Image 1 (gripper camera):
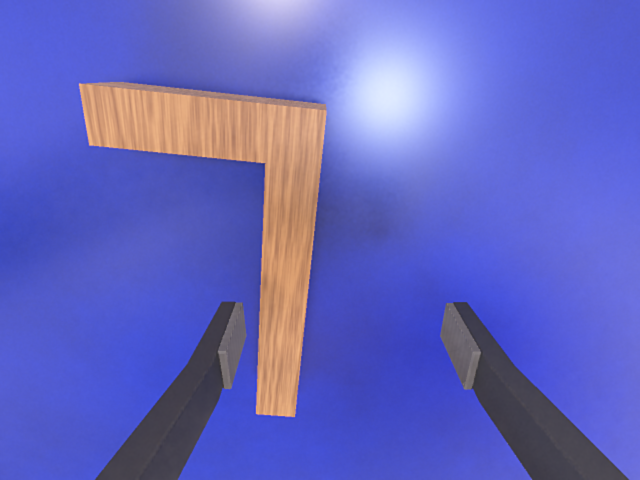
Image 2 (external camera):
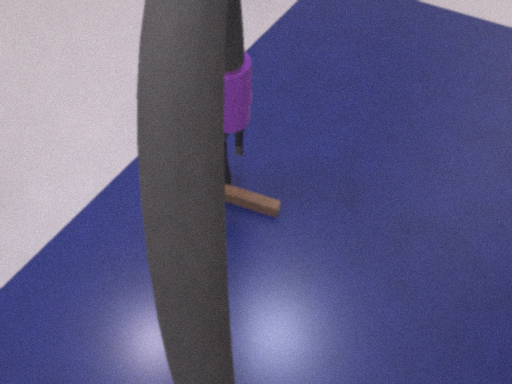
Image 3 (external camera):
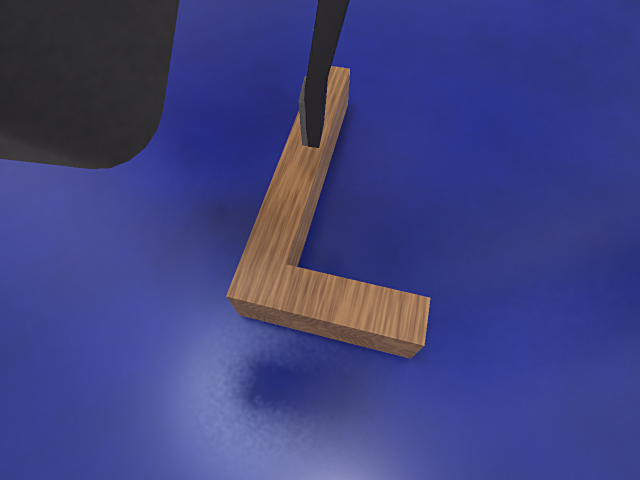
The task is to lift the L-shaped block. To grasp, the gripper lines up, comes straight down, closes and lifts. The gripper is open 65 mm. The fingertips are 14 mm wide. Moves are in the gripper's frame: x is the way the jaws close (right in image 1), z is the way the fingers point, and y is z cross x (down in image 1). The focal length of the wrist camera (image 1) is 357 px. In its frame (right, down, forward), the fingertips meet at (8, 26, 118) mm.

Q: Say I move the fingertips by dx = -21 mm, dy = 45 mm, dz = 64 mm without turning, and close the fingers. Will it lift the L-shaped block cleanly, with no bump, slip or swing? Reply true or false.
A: true

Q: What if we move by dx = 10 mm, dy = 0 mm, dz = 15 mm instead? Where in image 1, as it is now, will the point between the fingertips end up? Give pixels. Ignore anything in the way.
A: (369, 293)

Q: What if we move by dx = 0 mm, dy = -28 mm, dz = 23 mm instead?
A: (342, 215)

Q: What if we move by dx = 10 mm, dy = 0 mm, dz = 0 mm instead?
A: (375, 319)
